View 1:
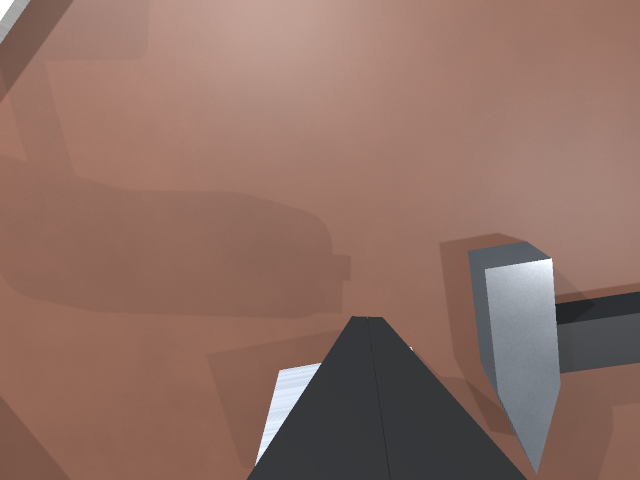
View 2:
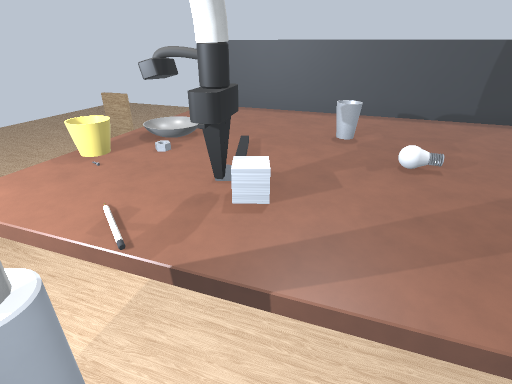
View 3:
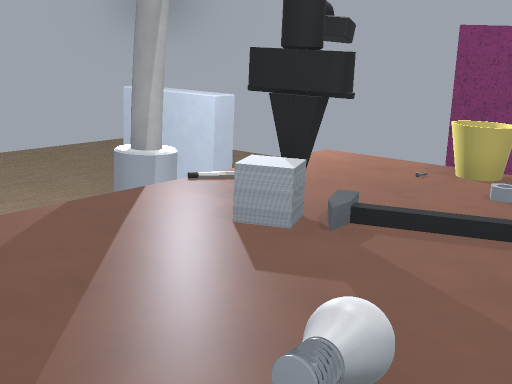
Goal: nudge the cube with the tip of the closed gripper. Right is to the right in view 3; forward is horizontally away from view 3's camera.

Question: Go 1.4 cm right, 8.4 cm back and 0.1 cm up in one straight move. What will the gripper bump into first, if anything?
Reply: The cube
